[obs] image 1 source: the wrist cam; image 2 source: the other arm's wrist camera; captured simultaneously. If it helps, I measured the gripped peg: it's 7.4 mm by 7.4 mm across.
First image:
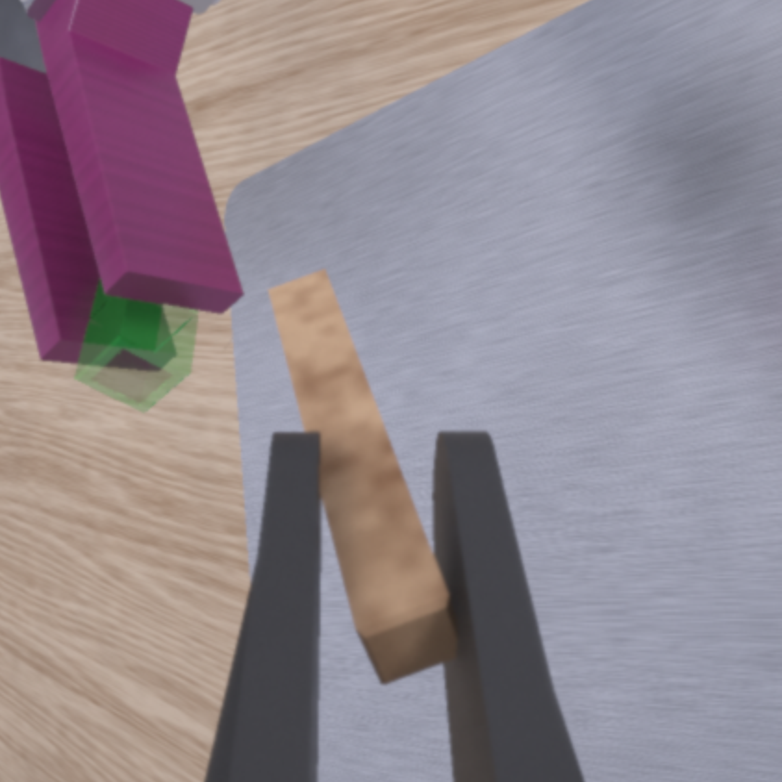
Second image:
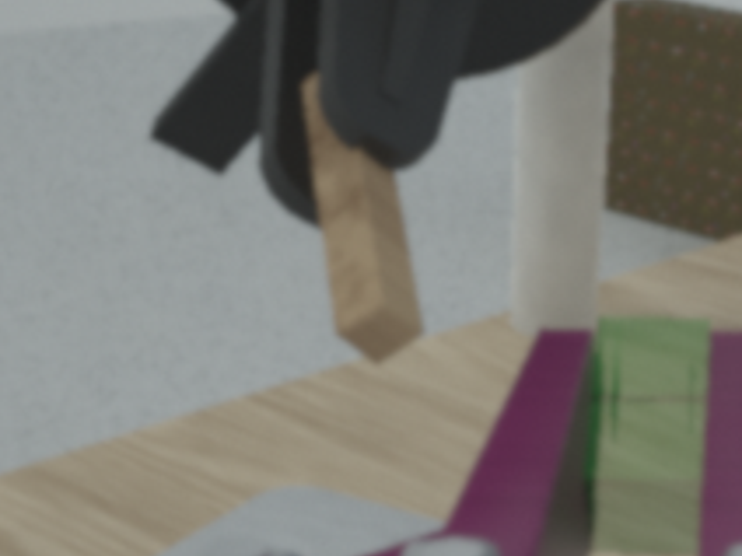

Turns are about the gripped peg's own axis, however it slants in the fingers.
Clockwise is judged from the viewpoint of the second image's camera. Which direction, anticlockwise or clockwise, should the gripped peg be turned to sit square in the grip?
anticlockwise
